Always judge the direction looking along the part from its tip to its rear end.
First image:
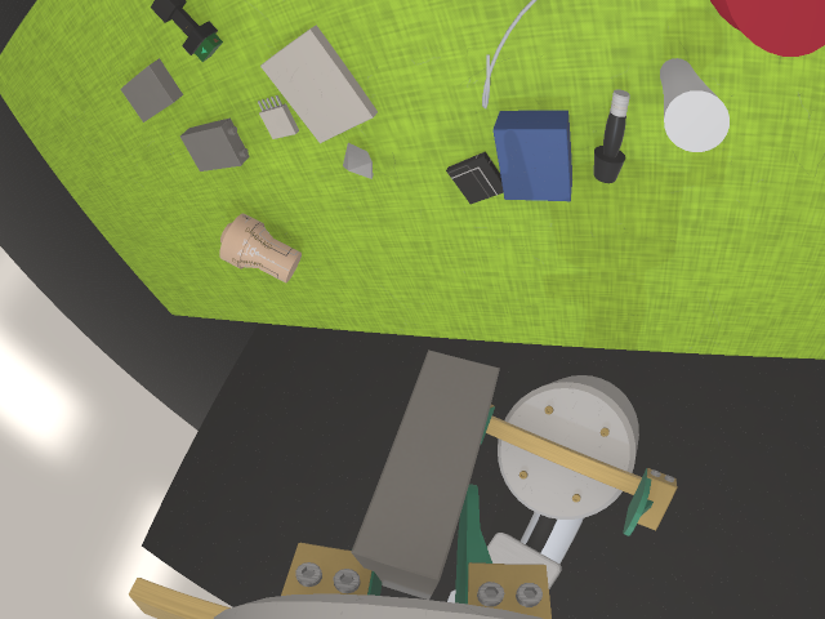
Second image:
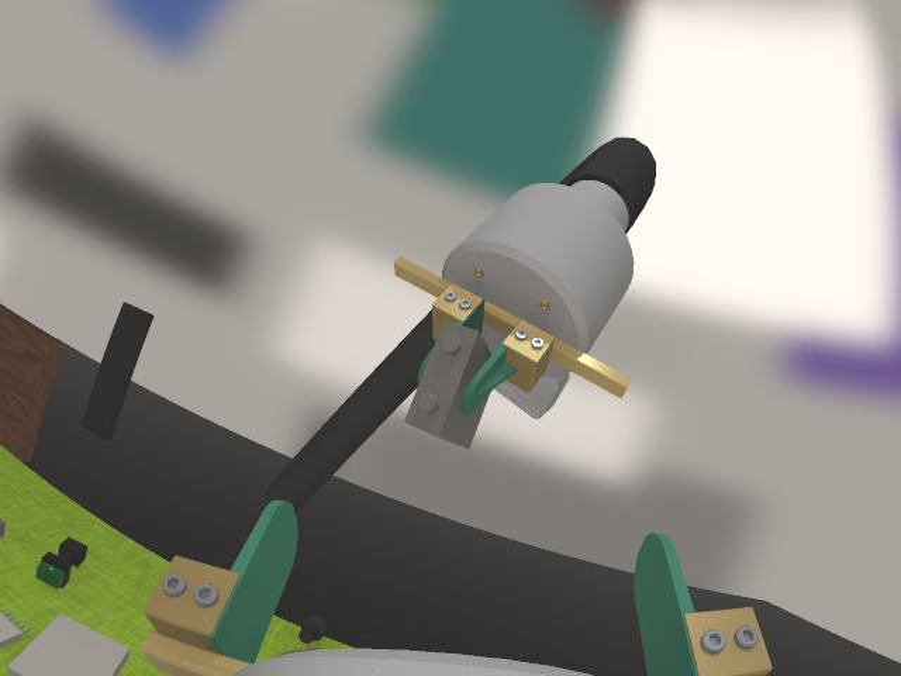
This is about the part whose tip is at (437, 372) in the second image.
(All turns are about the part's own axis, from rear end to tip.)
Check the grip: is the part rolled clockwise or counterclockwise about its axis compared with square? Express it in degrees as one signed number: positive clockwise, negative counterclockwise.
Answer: -12

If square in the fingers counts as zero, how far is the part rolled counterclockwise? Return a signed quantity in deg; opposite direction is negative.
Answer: +12

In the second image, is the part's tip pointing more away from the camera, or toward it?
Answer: Toward
